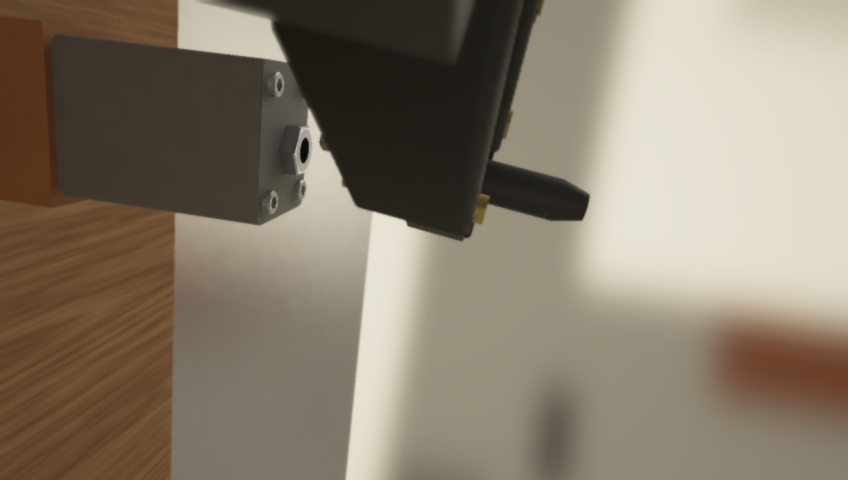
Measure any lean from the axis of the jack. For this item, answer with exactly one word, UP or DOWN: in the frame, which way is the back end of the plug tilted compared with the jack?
DOWN
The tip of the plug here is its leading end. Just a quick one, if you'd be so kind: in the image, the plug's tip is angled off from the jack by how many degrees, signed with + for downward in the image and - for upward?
-7.0°
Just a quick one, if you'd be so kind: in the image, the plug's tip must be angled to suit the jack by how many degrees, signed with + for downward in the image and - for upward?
+7.0°
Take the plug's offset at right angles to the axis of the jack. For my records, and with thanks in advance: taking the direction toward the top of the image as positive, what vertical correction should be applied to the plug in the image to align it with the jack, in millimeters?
-3.9 mm
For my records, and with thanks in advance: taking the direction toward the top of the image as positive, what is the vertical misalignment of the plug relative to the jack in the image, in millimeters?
+3.9 mm
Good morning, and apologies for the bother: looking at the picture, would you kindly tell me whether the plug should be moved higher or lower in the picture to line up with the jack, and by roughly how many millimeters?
Lower, by 3.9 mm
